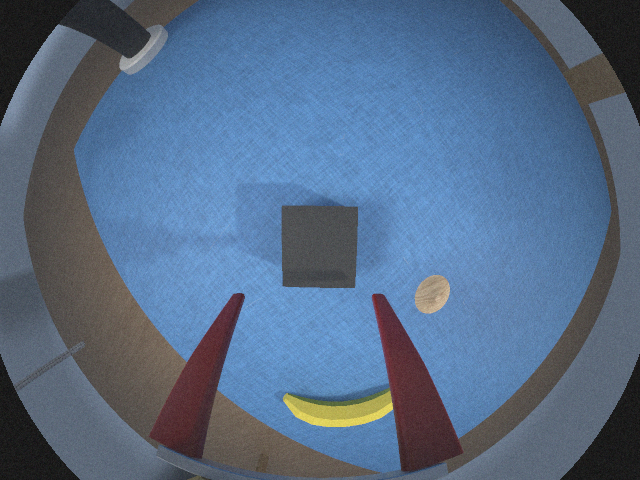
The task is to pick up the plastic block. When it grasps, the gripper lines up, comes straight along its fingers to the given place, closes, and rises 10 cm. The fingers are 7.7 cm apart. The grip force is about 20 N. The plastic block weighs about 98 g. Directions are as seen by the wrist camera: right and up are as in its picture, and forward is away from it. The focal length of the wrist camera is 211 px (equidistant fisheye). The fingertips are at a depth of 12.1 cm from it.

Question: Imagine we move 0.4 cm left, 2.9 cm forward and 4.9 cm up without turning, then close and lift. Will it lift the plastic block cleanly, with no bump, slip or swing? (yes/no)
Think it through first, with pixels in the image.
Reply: Open fingertips: [252, 219] and [357, 218]
Their height above the table: 2.5 cm
Way in: clear.
The fingers overlap it by 2.0 cm from their tips.
Width at the pads: 4.9 cm
Once gripped, the pads press on it about 5° from head-on.
Weight: about 98 g
Center of mass: [319, 243]
The pads can hold that.
Answer: yes
